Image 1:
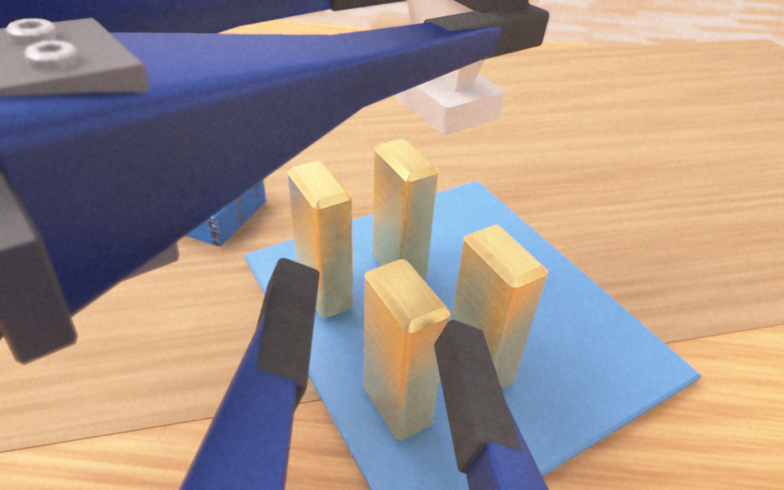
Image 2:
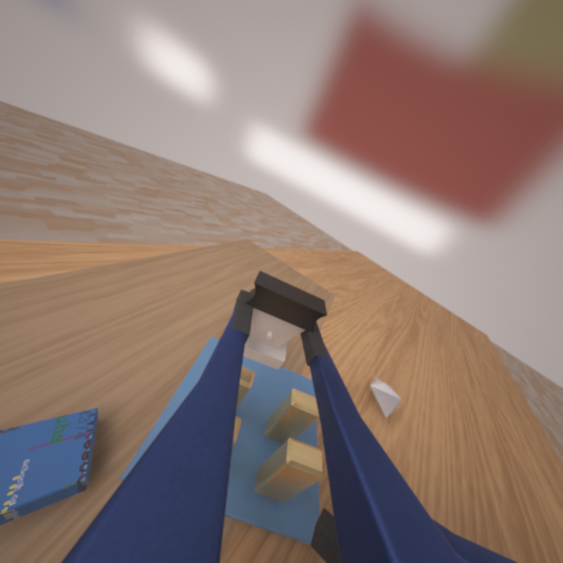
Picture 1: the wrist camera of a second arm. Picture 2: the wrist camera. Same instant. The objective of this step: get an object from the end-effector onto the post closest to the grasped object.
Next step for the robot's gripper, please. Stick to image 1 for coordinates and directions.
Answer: Roll the object 2.1 deg clockwise, as seen from its back end. Shift the object 9.7 mm left. Then slide it straight on.
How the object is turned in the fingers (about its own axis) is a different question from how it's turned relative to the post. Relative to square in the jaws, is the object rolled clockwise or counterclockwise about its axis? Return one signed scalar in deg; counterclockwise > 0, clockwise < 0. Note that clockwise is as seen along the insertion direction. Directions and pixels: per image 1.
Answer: -7.6
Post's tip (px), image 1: [406, 154]
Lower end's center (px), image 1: [441, 104]
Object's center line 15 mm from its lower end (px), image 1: [446, 55]
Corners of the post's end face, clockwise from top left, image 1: [380, 144], [403, 138], [433, 165], [409, 172]
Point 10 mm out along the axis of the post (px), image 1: [407, 127]
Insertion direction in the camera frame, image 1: [-0.04, 0.76, 0.65]
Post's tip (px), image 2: [238, 371]
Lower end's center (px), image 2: [259, 348]
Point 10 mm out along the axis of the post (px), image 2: [243, 362]
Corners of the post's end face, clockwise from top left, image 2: [228, 361], [253, 371], [249, 383], [223, 372]
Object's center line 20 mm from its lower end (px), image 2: [271, 327]
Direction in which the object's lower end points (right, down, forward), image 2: [-0.42, 0.78, 0.46]
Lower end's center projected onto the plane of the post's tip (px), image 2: [249, 365]
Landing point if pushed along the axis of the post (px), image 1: [436, 157]
